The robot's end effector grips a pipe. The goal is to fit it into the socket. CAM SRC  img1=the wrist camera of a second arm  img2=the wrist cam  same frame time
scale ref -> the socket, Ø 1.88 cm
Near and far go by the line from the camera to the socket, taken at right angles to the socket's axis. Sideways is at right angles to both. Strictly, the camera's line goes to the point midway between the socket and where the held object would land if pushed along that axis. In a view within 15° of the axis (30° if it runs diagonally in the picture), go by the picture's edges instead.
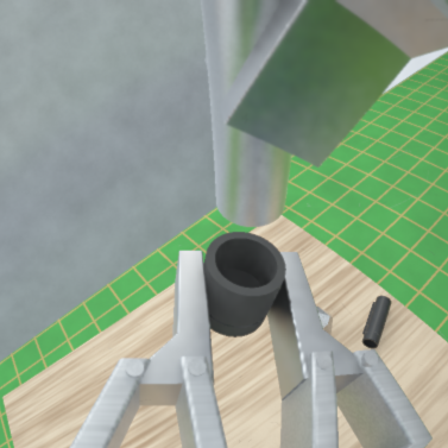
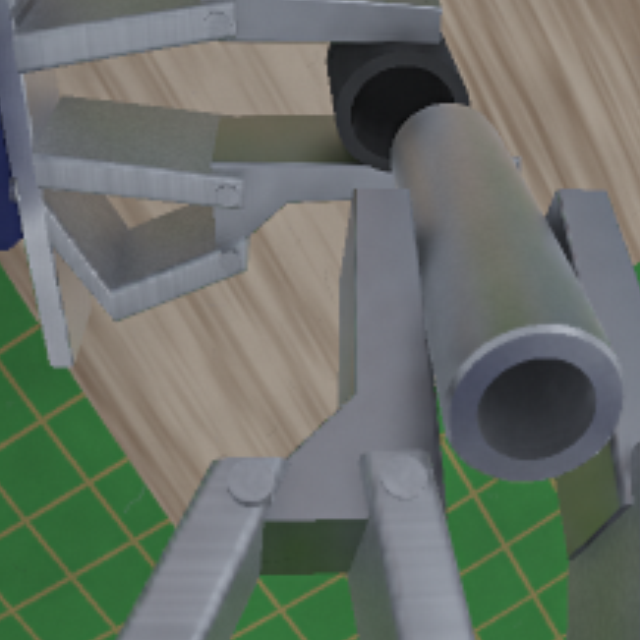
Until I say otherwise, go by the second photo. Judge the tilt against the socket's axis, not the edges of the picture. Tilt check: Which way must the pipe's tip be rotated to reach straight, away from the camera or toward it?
The tip must be rotated 11° toward the camera.
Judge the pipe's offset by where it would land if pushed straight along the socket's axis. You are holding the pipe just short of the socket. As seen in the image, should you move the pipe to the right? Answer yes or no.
No
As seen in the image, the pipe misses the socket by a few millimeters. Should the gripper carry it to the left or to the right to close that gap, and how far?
To the left, 4.8 mm
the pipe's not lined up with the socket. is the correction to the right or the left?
to the left
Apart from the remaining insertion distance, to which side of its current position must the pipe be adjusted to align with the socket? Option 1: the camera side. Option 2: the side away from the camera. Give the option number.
2
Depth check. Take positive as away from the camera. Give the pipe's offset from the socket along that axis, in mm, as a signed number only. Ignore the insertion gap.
-0.7
